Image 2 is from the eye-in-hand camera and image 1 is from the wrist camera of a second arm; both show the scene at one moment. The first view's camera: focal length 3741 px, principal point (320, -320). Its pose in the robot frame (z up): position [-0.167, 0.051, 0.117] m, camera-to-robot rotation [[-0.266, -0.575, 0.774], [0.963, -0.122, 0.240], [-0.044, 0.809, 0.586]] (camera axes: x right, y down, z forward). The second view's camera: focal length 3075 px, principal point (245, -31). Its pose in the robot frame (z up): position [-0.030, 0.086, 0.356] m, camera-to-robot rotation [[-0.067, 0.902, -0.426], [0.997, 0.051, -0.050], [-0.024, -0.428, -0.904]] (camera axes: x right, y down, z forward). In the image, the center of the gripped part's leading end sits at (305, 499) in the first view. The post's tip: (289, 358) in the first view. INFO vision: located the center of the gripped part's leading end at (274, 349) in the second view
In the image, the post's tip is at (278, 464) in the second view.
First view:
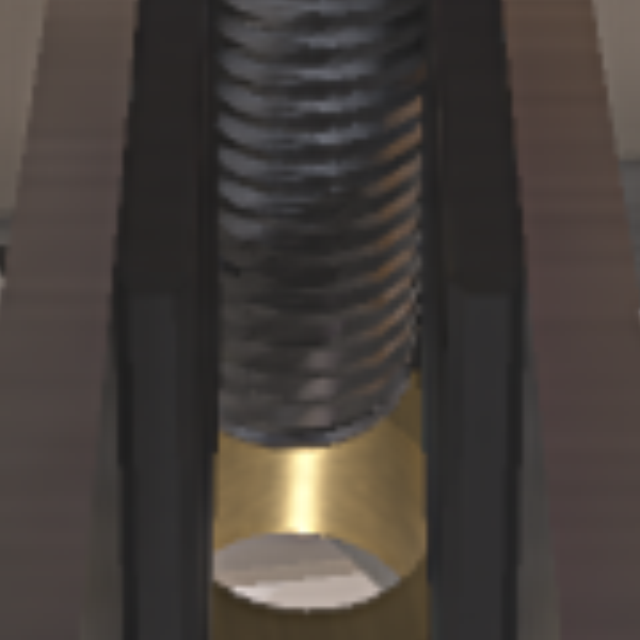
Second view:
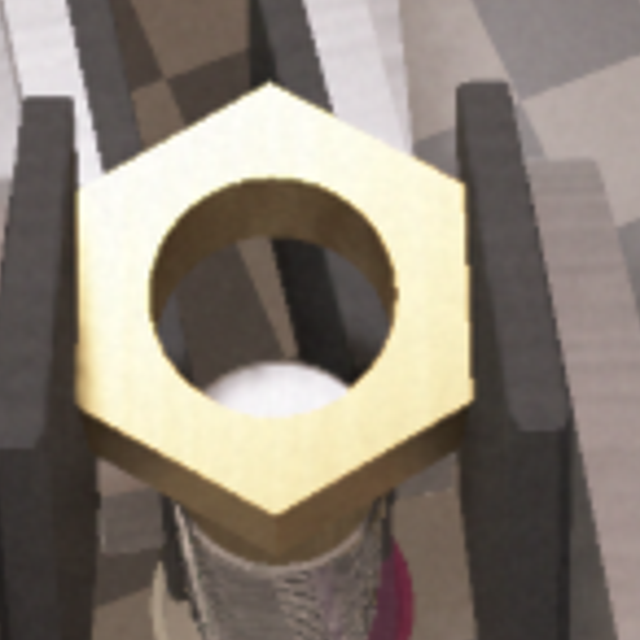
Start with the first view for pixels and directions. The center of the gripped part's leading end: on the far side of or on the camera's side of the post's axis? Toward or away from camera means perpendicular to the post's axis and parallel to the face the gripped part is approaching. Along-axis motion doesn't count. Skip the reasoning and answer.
camera's side
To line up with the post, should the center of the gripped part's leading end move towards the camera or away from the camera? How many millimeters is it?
4.3 mm away
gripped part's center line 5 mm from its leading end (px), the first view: (299, 580)
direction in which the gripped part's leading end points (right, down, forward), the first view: [0.05, -0.78, -0.62]
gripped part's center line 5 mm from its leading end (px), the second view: (273, 317)
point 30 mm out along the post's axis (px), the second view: (271, 265)
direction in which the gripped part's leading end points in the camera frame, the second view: [0.02, 0.38, 0.92]
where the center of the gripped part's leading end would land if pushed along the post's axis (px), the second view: (274, 367)
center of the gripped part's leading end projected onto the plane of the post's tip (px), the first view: (308, 447)
